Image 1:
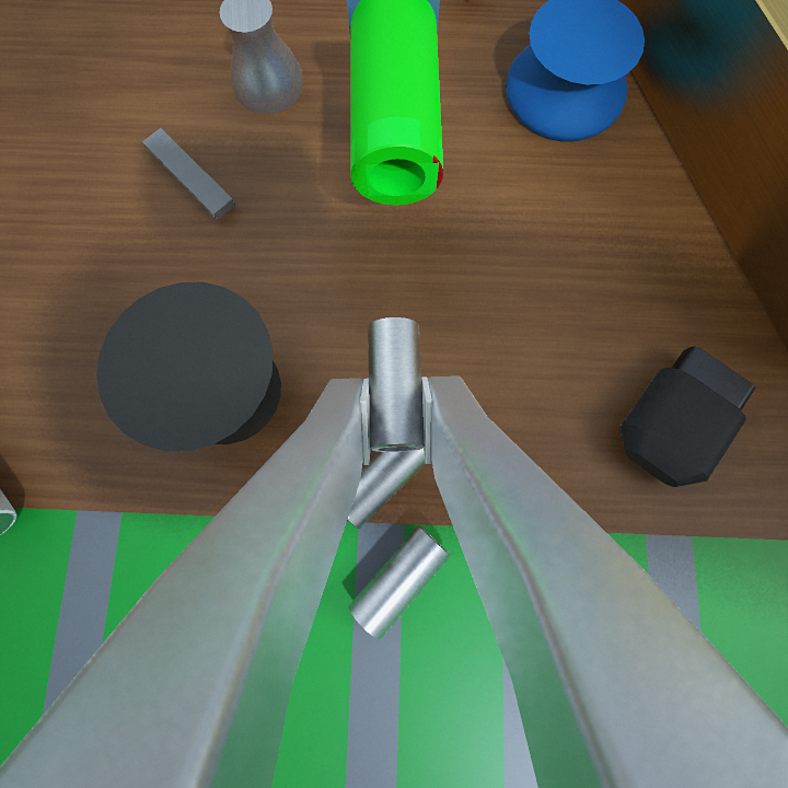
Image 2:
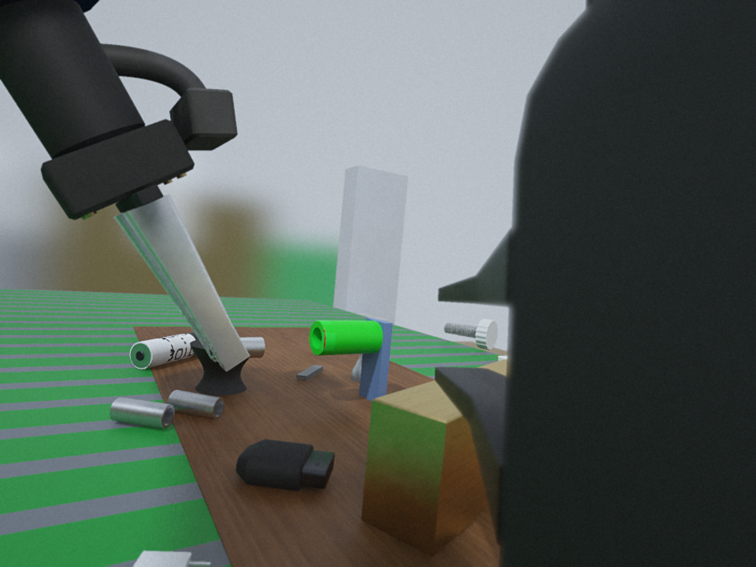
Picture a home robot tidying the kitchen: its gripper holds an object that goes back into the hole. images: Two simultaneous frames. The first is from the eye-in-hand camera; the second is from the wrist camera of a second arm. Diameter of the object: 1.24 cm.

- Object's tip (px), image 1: (393, 327)
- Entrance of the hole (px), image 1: (397, 178)
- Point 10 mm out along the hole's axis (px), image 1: (398, 214)
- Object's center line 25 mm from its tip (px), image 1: (396, 430)
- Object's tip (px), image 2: (260, 347)
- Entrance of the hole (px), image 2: (316, 338)
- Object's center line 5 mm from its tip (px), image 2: (253, 347)
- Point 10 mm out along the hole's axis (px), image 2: (302, 338)
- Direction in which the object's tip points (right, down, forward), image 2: [0.81, 0.06, 0.59]
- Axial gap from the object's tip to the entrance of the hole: 36.6 mm
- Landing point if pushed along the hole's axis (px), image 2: (314, 345)
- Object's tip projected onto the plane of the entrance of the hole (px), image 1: (390, 192)

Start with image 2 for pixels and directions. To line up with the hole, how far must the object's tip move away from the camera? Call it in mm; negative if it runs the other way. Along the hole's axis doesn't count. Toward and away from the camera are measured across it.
-2.8

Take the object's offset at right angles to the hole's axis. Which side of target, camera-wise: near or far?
Far.

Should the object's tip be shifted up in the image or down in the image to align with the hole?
Up

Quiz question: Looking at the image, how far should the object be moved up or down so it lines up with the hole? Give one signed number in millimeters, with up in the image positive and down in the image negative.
+4.9 mm
